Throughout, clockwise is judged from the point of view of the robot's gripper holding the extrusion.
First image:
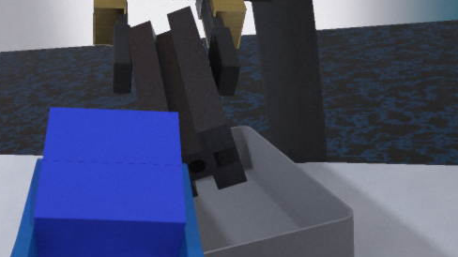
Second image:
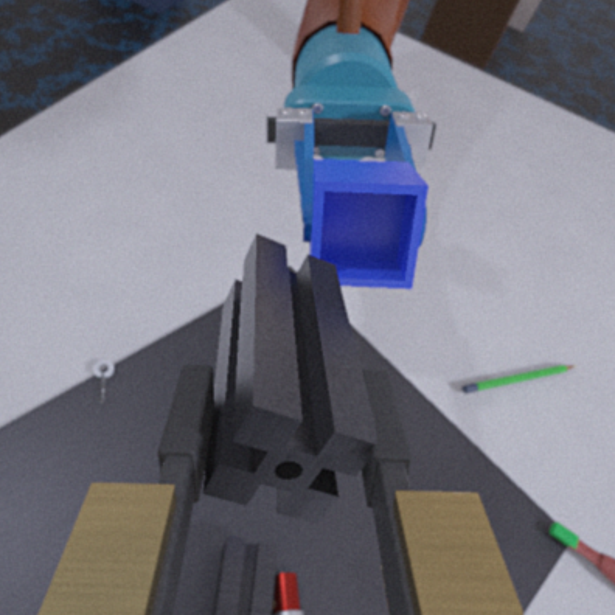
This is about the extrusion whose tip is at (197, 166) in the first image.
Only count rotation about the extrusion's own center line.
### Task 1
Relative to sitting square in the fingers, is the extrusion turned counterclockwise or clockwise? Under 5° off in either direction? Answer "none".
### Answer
Clockwise
